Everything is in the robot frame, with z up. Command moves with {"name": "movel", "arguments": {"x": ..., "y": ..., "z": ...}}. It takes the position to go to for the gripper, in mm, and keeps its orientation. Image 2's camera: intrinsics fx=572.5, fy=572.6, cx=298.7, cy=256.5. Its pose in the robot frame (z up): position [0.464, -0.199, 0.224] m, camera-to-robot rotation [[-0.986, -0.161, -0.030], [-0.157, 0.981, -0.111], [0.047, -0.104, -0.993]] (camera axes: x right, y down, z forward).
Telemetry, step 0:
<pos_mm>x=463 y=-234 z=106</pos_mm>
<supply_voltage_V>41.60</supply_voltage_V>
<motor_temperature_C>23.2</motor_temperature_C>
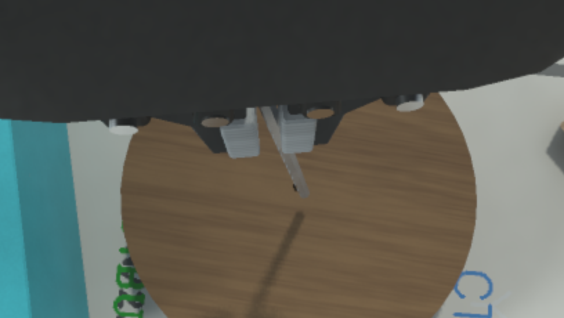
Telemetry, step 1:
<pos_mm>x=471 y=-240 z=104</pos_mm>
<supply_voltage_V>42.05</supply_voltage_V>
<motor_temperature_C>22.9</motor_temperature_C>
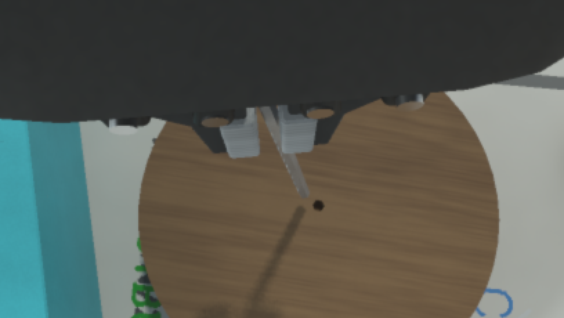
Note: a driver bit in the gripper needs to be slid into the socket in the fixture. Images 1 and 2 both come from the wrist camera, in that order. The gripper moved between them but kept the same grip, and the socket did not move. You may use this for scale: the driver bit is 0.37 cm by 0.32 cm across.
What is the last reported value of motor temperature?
22.9 C

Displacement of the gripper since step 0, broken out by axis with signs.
x=8 y=-6 z=-2

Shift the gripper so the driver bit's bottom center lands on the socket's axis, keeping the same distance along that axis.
{"name": "movel", "arguments": {"x": 465, "y": -238, "z": 104}}

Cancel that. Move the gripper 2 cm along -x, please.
{"name": "movel", "arguments": {"x": 451, "y": -240, "z": 104}}
